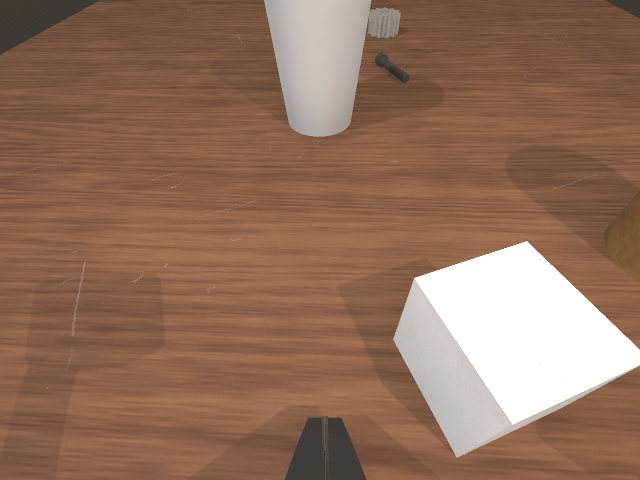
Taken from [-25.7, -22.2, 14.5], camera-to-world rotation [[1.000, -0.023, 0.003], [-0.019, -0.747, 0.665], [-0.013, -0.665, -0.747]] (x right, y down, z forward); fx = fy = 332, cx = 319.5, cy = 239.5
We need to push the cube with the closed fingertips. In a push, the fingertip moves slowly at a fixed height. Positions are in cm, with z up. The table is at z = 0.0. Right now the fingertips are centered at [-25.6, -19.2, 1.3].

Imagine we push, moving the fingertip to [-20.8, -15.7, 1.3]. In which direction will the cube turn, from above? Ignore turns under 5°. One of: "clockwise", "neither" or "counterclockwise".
clockwise
